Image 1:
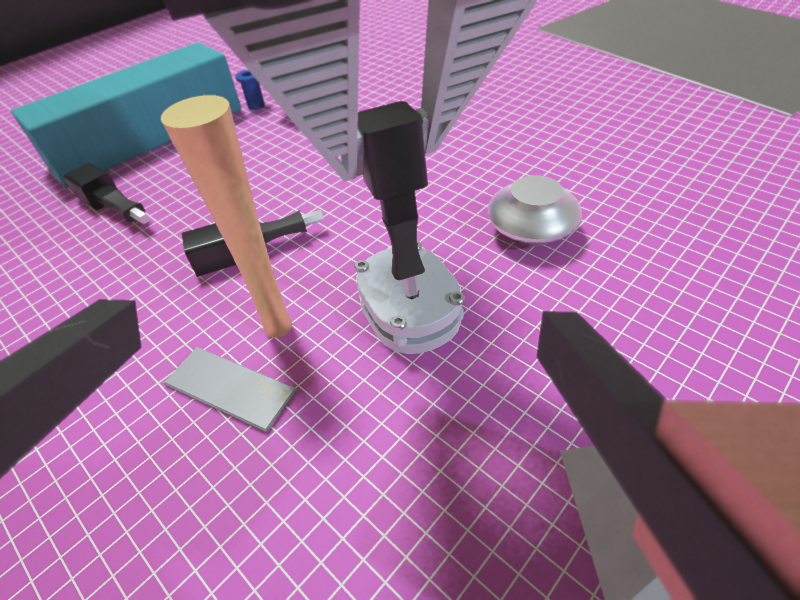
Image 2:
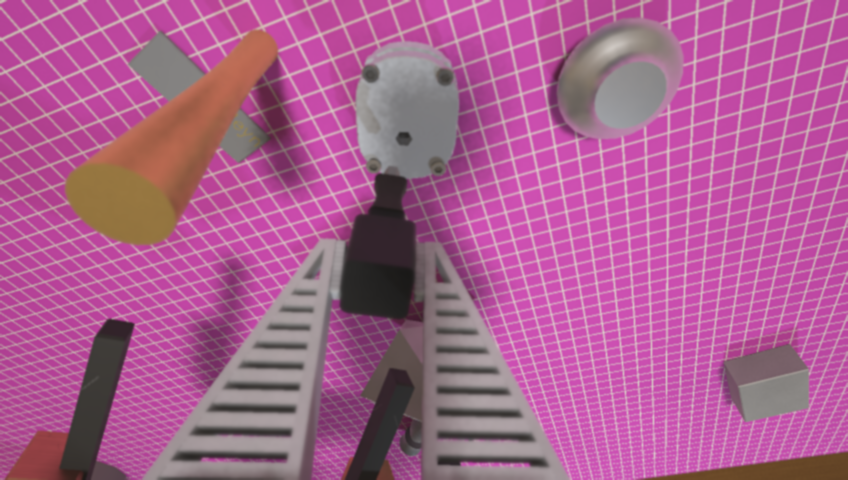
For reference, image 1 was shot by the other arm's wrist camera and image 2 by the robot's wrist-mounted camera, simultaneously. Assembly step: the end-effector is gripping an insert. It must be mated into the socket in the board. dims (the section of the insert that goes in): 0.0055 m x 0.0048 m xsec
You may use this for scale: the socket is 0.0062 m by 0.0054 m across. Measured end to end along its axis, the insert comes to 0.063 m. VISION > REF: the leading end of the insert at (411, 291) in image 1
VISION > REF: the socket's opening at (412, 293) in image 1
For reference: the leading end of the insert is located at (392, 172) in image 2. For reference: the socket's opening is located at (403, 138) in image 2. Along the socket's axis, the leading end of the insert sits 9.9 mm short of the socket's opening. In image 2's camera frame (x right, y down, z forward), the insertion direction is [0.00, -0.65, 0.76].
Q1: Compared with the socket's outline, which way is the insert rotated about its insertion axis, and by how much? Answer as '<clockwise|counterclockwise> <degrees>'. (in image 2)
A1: clockwise 7
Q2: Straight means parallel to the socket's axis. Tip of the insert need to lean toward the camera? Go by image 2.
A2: Yes
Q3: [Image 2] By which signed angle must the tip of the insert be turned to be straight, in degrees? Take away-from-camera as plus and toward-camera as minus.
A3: -6°
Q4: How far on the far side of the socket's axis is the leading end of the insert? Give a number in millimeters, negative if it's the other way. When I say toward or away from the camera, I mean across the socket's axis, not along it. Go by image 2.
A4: 8
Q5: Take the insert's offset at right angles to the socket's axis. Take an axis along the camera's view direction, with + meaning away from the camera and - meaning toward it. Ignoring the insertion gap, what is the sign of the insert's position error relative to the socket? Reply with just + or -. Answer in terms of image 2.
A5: +
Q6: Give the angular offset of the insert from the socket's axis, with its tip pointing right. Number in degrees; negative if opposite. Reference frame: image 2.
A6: 1
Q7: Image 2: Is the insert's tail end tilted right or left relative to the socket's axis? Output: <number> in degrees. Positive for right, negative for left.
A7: -1
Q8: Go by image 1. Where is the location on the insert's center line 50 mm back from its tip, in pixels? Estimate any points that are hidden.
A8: (391, 160)
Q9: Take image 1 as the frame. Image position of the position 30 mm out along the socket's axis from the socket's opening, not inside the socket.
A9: (406, 231)
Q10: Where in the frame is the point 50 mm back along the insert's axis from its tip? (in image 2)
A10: (381, 257)
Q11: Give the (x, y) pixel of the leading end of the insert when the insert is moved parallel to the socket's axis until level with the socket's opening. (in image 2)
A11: (393, 157)
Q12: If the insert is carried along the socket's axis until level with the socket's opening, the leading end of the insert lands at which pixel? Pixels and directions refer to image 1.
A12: (412, 310)
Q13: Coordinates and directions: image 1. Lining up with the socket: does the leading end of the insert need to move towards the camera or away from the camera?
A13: away
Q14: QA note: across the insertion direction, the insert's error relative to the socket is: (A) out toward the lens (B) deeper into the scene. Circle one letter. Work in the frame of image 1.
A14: A
